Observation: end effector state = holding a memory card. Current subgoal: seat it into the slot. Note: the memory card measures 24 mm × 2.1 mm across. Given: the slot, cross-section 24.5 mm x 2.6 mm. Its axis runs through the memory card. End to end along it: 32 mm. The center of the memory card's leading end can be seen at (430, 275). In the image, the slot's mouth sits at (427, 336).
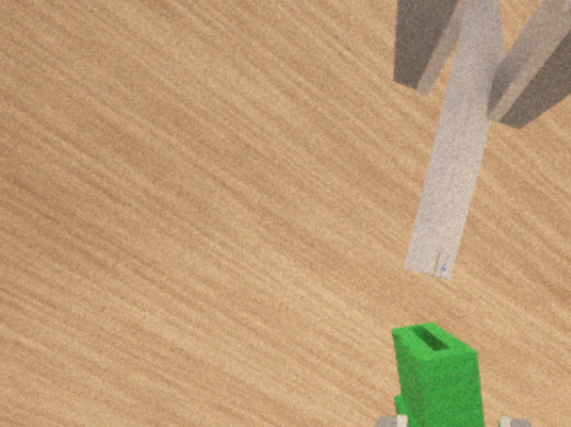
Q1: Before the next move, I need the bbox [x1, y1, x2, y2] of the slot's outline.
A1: [408, 325, 451, 351]
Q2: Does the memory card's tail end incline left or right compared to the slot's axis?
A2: right
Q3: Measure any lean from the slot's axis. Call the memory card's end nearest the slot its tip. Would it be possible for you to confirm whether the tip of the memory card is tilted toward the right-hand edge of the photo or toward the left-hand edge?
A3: It is tilted toward the left-hand edge.
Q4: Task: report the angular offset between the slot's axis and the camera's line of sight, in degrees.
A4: 79°
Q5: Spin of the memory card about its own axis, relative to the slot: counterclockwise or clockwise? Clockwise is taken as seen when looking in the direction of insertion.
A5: clockwise
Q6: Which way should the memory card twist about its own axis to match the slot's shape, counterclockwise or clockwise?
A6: counterclockwise
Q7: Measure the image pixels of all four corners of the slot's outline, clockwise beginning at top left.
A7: (408, 327), (421, 325), (451, 348), (434, 351)
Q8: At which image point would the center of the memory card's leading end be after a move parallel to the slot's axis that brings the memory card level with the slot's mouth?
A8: (440, 351)
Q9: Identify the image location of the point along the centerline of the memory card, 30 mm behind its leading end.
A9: (489, 40)
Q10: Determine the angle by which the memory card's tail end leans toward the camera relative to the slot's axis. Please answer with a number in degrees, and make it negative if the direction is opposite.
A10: -3
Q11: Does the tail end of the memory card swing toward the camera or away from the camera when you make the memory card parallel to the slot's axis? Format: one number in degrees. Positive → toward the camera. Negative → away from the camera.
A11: 3
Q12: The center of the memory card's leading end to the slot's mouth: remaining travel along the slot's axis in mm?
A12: 10.9 mm
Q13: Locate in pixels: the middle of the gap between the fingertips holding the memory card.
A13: (459, 88)
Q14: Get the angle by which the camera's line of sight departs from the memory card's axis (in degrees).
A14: 90°
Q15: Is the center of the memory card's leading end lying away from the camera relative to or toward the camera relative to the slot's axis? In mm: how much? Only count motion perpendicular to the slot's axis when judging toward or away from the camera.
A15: toward, 12.7 mm
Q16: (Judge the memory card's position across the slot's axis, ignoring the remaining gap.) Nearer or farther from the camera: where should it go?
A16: farther
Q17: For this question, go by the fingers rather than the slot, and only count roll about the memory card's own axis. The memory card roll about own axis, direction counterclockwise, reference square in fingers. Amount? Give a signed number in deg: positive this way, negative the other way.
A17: -27
